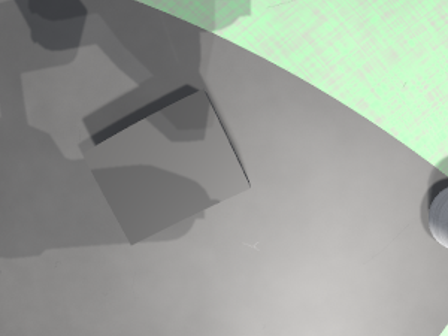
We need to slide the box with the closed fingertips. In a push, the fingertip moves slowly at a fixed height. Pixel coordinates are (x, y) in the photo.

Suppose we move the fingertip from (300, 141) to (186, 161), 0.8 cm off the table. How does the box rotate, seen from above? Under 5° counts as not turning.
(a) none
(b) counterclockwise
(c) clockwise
a

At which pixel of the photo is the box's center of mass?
(169, 166)

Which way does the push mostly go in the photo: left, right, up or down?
left
